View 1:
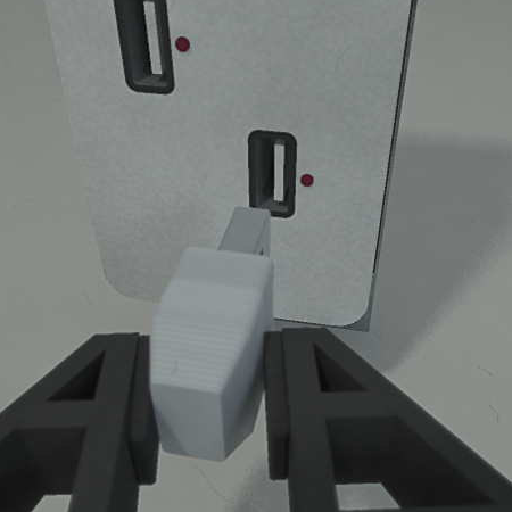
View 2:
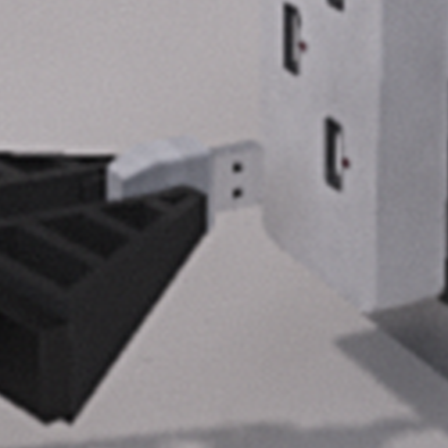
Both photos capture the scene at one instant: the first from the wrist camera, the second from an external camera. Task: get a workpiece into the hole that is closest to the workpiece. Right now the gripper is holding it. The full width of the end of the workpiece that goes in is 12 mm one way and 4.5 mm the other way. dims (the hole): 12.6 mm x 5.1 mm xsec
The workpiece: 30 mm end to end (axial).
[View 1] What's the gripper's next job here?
Shift the workpiece 1 mm to the left. Then push it straight in.
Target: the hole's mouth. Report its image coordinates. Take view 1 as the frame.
(272, 176)
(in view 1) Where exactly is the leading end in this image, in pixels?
(253, 244)
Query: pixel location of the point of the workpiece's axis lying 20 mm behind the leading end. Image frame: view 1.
(214, 352)
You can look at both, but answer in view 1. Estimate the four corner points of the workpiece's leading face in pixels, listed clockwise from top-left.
(235, 204), (270, 208), (270, 281), (238, 277)
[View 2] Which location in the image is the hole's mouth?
(333, 154)
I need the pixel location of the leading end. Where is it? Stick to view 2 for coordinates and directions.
(258, 170)
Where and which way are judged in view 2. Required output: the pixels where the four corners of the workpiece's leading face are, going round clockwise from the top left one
(253, 138), (263, 146), (264, 203), (253, 195)
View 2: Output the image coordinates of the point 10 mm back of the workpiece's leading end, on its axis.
(212, 180)
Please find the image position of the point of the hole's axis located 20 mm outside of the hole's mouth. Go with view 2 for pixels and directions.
(244, 172)
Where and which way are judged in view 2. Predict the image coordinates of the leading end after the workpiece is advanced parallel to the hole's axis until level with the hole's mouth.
(335, 154)
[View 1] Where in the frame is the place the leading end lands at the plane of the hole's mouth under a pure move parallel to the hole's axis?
(277, 176)
